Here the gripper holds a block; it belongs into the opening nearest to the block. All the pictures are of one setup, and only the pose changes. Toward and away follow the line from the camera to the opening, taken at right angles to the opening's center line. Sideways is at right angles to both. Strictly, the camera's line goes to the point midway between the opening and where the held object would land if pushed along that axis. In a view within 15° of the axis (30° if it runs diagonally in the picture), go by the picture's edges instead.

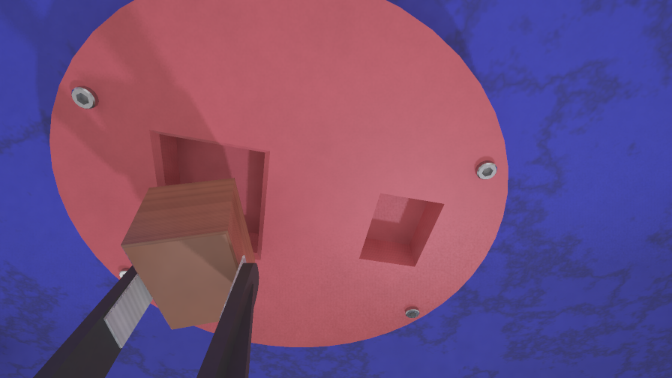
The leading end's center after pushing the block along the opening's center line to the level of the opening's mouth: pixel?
(212, 218)

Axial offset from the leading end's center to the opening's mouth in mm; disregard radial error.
4 mm

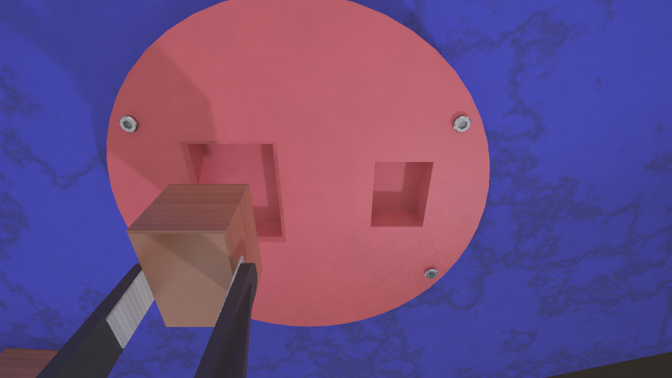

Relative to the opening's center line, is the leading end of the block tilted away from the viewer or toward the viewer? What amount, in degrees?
0 deg

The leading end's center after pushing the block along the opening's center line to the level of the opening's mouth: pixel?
(237, 196)

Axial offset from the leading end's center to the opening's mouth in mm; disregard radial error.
25 mm

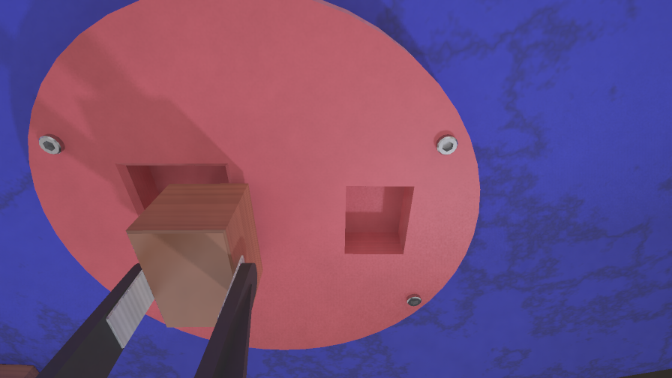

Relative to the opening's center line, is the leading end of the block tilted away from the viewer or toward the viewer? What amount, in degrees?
3 deg away

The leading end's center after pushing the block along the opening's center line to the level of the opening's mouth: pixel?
(223, 223)

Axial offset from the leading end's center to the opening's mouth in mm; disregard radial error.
4 mm

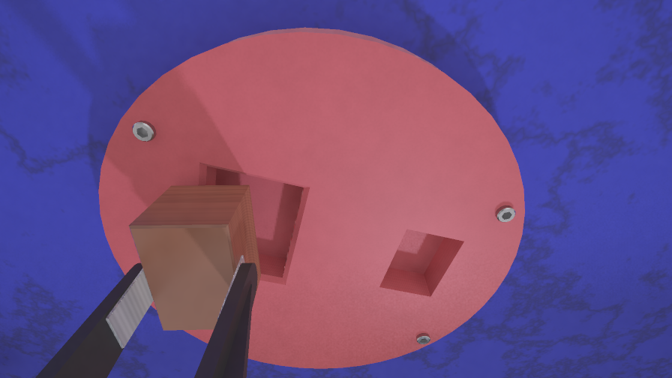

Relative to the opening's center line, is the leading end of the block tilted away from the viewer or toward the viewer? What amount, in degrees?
6 deg away

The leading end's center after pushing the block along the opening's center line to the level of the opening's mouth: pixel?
(222, 227)

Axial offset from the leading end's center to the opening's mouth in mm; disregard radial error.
4 mm
